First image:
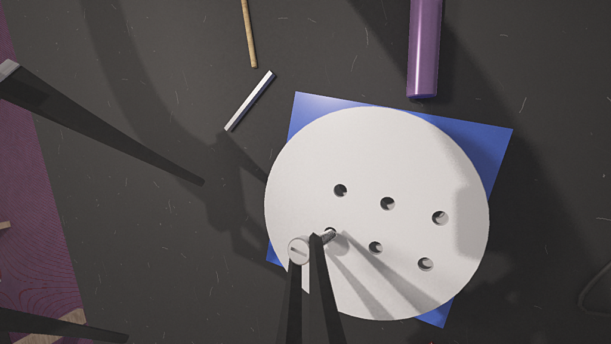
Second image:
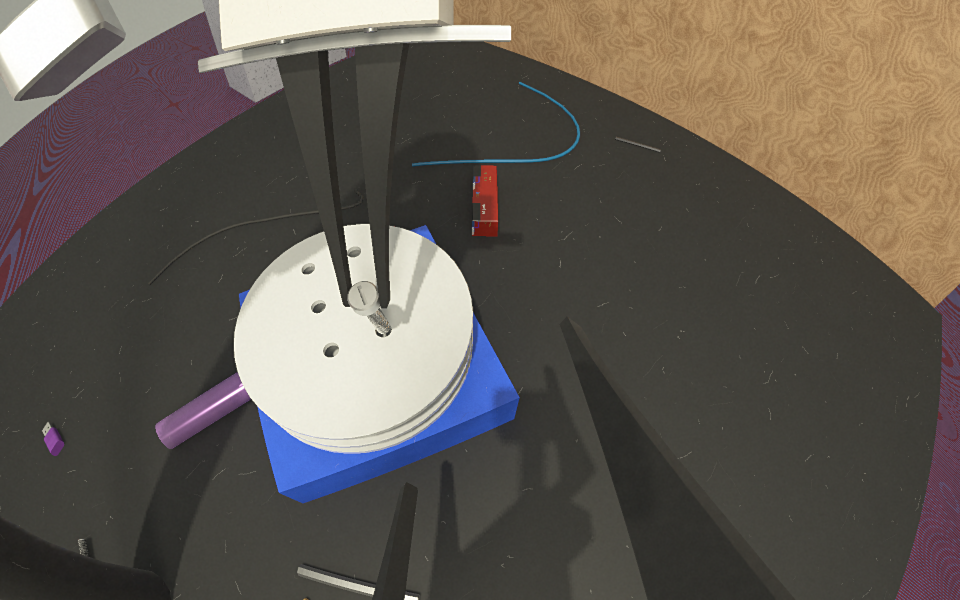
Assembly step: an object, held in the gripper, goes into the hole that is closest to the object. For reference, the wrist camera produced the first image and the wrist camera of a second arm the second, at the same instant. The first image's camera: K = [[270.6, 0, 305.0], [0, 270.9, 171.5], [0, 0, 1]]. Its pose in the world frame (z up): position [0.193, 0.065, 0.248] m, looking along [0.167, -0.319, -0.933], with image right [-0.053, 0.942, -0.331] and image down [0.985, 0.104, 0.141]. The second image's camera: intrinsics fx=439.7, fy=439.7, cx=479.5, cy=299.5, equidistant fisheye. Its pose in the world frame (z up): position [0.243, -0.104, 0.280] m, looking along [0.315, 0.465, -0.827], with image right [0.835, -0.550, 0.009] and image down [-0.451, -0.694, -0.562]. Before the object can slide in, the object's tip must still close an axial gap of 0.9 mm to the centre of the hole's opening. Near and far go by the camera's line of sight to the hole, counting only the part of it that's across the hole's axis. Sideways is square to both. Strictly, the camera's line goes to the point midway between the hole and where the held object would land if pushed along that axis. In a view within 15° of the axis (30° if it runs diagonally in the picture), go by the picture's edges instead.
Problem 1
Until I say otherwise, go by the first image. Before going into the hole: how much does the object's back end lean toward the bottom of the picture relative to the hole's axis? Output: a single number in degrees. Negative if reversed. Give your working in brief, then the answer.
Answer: Tip at (331, 234)
30 mm back along its center line: (312, 244)
If it were straight, that would be at (319, 252)
The difference has a component of 6.5 px toward the top of the picture
At about 1.58 px/mm, that's 6.5 / 1.58 = 4.1 mm
Its back end leans asin(4.1 / 30) = 8° that way, so its tip points toward the bottom of the picture
=> -8
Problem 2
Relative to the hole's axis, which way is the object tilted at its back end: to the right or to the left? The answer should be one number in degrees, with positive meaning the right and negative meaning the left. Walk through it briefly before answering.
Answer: Tip at (331, 234)
30 mm back along its center line: (312, 244)
If it were straight, that would be at (319, 252)
The difference has a component of 7.5 px to the left
At about 1.61 px/mm, that's 7.5 / 1.61 = 4.7 mm
Its back end leans asin(4.7 / 30) = 9° that way, so its tip points to the right
=> -9
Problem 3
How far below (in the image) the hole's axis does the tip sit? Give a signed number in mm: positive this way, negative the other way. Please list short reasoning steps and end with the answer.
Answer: Tip at (331, 234), hole at (330, 233)
Gap along the axis ≈ 0.9 mm
Pushed straight in, it lands at (331, 234)
Its miss has a component of 0.9 px toward the bottom of the picture
Scale that way ≈ 1.36 px/mm
Offset = 0.9 / 1.36 = 0.7 mm
=> +0.7
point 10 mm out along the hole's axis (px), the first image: (326, 238)
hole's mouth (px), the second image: (383, 330)
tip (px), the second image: (383, 327)
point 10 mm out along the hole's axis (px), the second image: (380, 320)
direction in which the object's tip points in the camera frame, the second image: [0.01, 0.38, 0.93]
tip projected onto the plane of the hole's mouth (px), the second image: (383, 328)
